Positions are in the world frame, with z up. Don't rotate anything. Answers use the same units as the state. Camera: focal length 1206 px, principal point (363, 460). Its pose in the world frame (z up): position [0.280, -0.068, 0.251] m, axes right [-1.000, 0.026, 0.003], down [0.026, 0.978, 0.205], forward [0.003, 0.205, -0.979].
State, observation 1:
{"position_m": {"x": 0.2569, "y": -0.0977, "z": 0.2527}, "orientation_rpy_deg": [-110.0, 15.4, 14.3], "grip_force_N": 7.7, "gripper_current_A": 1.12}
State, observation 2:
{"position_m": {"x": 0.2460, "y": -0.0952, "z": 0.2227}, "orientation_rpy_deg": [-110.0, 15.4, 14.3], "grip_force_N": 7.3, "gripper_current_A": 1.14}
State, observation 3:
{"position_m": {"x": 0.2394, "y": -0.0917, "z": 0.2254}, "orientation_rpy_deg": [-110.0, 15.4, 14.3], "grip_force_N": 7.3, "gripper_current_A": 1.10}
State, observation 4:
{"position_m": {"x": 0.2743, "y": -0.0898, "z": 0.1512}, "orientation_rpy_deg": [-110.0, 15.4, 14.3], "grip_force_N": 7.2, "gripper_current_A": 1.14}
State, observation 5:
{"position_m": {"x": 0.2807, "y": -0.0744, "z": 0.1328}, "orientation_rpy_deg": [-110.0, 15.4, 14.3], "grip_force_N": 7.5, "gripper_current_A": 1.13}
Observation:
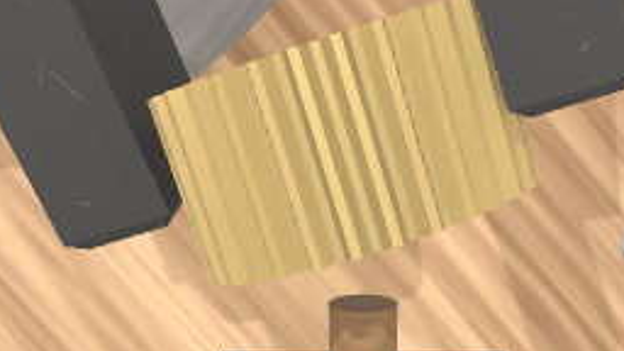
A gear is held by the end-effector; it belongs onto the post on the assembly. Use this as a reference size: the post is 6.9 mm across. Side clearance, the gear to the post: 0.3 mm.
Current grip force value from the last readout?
7.5 N

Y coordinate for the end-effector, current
-0.0744 m

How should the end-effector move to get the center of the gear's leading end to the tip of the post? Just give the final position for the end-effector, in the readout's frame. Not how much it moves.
{"x": 0.2819, "y": -0.0672, "z": 0.1302}
